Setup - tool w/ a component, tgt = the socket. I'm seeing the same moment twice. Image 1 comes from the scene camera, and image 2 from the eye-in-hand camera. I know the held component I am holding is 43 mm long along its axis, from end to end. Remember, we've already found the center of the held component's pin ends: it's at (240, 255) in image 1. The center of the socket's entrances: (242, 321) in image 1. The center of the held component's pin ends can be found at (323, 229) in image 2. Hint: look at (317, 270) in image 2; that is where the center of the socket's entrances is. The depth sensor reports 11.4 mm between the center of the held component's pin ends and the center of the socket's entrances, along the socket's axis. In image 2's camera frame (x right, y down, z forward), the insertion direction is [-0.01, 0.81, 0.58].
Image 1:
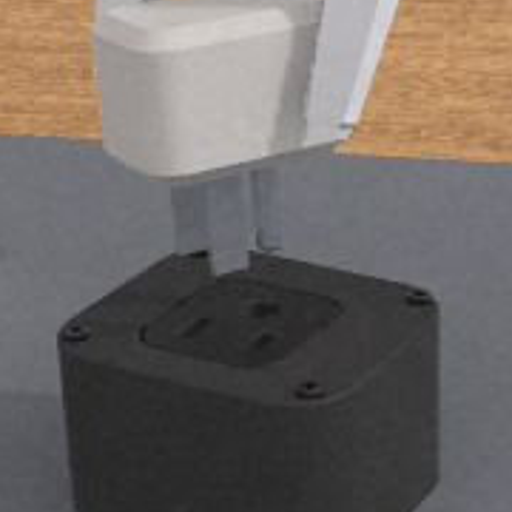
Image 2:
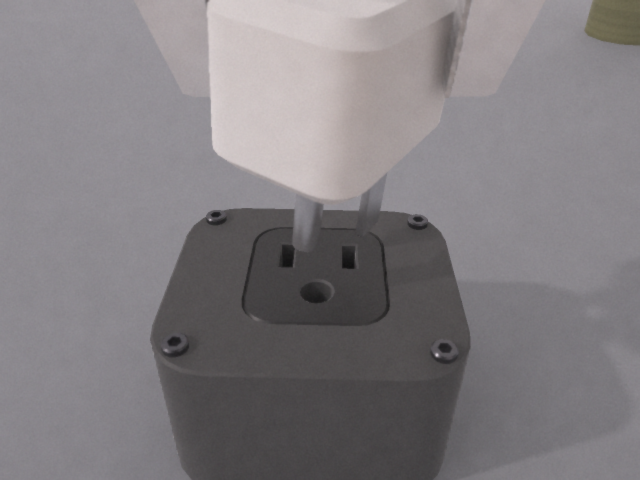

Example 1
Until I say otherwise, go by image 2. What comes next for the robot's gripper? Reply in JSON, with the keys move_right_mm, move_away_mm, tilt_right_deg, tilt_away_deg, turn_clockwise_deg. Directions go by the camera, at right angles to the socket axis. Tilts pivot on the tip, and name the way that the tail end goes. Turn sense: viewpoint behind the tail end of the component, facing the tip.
{"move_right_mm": -1.0, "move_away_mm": 1.9, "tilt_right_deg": -5, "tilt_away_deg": 2, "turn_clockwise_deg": -30}
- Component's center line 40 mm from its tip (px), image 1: (217, 22)
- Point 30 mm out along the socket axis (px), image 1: (234, 156)
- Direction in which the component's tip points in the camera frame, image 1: [0.04, 0.93, 0.37]
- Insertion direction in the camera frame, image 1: [-0.02, 0.90, 0.44]
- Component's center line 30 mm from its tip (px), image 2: (341, 70)
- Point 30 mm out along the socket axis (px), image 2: (318, 131)
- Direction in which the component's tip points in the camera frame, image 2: [-0.09, 0.79, 0.61]
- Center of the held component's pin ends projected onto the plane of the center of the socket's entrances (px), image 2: (322, 277)
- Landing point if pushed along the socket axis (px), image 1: (243, 316)
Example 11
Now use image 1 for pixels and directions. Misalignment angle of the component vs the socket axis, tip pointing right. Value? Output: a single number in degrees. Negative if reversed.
3
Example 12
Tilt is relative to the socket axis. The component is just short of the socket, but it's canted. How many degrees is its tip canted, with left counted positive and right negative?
-3°
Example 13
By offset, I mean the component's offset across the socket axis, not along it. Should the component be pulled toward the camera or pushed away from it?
pulled
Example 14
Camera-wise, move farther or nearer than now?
Nearer
